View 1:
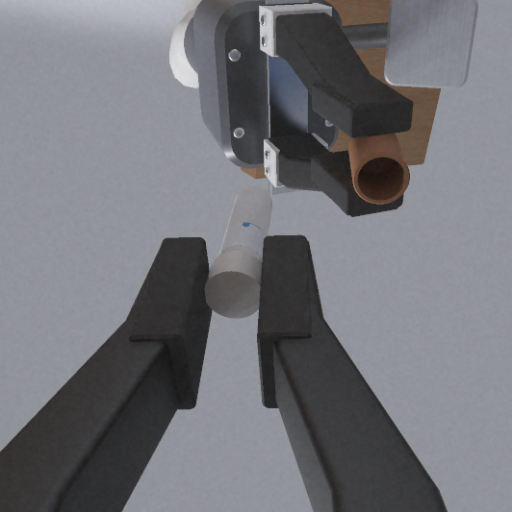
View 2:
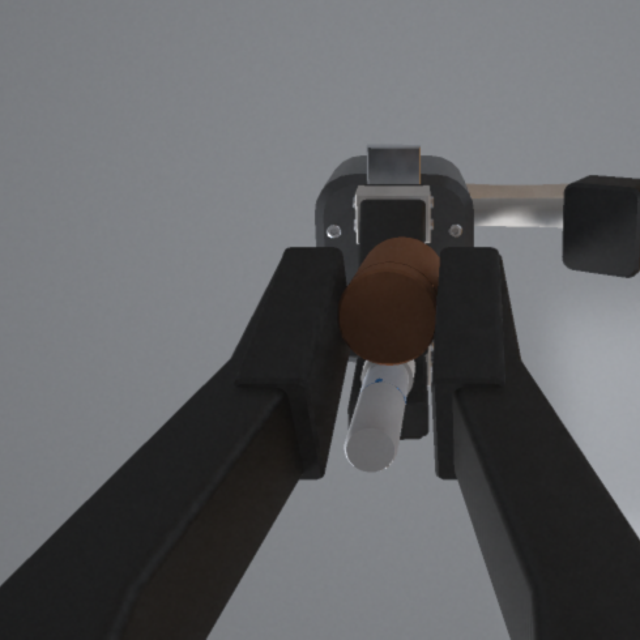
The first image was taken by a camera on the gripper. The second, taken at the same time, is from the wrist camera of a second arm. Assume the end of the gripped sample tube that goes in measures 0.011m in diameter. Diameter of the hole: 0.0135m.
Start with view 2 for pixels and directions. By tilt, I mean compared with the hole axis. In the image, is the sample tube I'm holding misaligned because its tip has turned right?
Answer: Yes

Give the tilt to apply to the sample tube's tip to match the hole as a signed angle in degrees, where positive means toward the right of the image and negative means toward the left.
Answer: -2°

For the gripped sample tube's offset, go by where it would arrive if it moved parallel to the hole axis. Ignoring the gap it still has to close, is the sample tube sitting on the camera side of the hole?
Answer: No

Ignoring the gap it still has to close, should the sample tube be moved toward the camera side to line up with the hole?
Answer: Yes
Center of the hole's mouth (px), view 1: [381, 179]
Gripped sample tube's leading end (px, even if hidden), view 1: [254, 201]
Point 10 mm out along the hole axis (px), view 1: [385, 194]
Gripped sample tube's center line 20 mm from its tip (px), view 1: [246, 236]
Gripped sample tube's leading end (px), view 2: [370, 450]
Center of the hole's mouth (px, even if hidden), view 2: [403, 277]
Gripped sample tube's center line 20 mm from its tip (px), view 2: [380, 407]
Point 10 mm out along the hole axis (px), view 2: [407, 265]
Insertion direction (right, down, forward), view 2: [0.00, 0.21, -0.98]
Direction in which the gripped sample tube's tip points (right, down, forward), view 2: [0.02, 0.22, -0.97]
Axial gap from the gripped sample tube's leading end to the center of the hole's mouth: 0.0004 m
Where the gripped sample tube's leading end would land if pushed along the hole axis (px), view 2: [370, 451]
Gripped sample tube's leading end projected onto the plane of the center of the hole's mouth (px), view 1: [254, 200]
